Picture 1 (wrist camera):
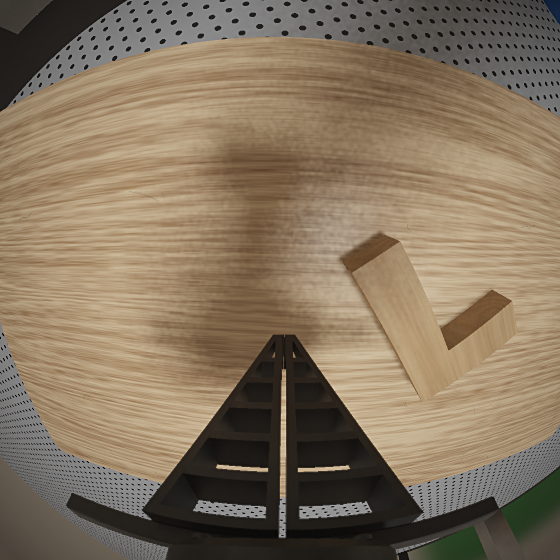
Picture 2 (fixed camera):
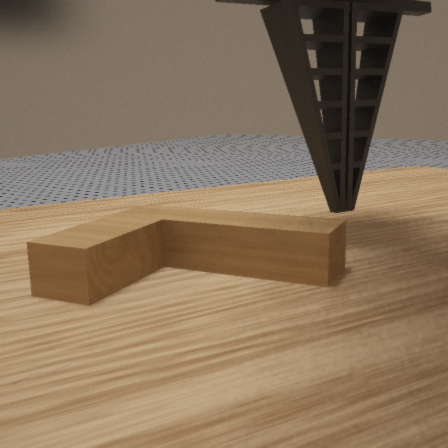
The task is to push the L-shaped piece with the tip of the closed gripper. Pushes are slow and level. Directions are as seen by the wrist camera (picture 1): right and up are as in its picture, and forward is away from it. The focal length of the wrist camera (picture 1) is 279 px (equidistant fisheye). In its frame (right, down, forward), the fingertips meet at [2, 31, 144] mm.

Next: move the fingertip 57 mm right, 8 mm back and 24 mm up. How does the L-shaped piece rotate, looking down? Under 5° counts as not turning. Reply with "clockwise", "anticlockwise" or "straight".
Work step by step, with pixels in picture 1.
The push goes from [284, 338] to [394, 293].
In picture 1, it goes mostly right.
The center of mass is at [435, 329]. Projected to the push's height, it's at [438, 333].
The push's line passes above the center of mass.
Pushing right, above the center of mass, turns it clockwise.
Answer: clockwise

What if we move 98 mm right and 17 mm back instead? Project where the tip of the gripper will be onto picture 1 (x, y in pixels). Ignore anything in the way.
[462, 336]

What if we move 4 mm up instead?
[284, 331]
